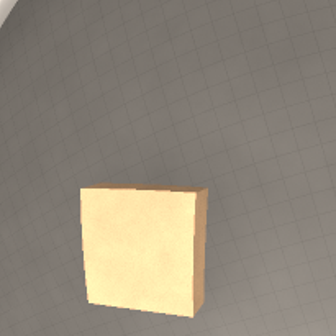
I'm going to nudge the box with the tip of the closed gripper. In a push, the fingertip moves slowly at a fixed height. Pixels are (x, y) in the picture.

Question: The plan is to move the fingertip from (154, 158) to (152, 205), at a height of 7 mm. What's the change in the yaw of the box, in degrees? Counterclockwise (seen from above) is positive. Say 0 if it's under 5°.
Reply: 0
